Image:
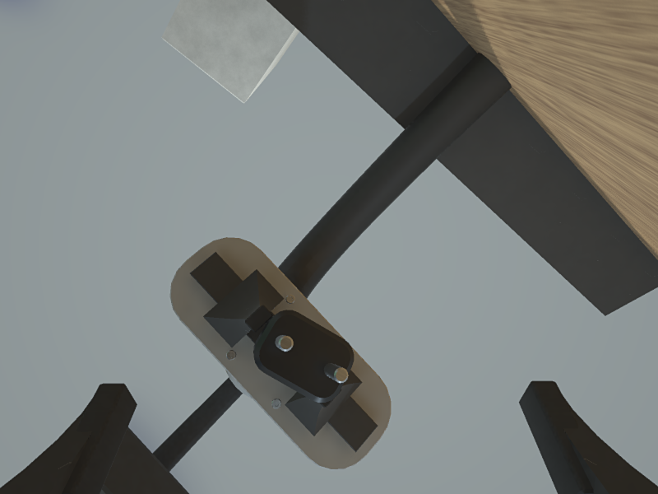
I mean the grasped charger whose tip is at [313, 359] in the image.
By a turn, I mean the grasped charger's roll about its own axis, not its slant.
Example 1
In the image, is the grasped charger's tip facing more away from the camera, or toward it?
Toward

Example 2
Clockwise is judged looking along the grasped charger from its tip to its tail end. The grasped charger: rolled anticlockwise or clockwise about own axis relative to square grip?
Anticlockwise

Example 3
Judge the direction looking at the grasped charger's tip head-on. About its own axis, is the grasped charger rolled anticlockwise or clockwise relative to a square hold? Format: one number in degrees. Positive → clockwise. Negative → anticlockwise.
-16
